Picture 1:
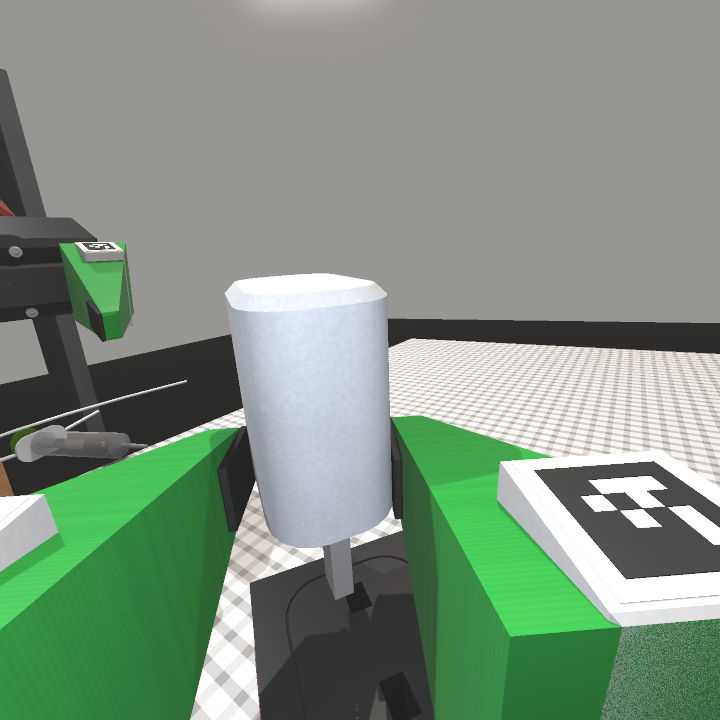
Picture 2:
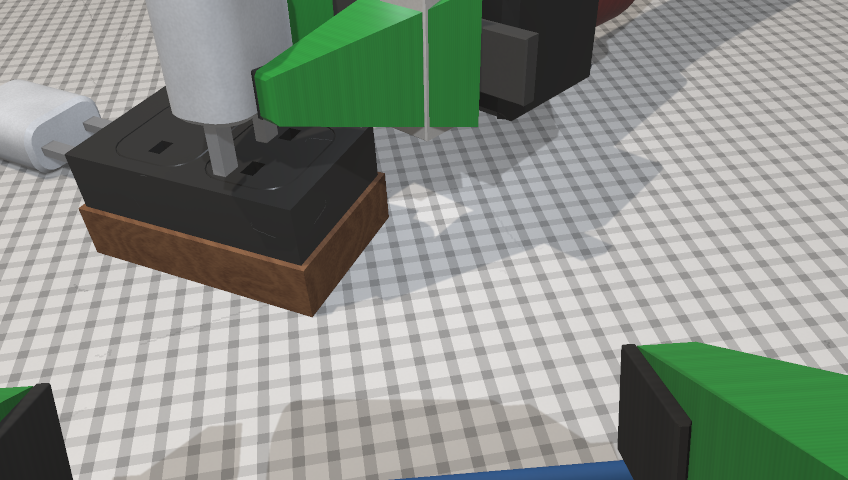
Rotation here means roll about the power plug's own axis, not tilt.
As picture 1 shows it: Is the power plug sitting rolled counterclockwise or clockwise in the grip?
counterclockwise

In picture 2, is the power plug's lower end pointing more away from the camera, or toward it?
away
